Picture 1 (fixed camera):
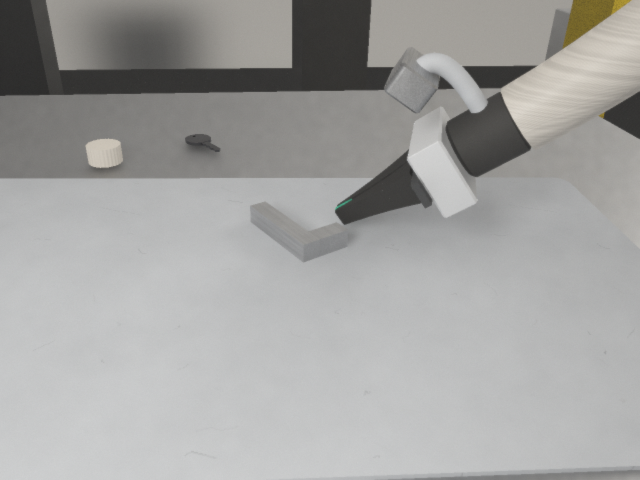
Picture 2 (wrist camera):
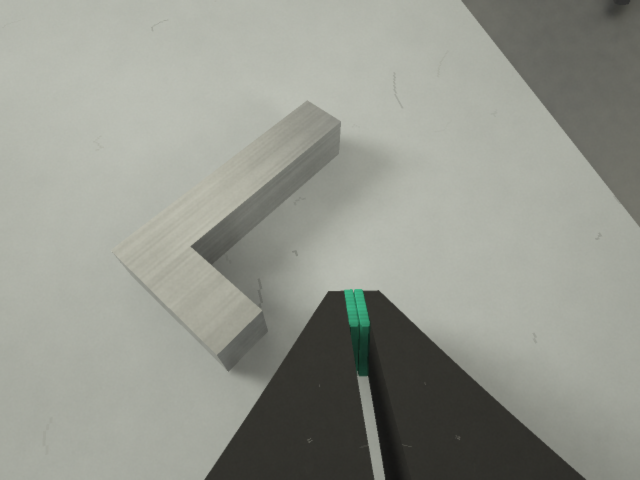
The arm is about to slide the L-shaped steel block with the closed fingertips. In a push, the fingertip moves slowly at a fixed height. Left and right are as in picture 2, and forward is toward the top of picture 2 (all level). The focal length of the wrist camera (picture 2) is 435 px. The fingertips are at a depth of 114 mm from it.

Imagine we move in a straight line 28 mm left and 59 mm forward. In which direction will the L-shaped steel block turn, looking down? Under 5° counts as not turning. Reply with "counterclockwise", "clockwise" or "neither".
counterclockwise
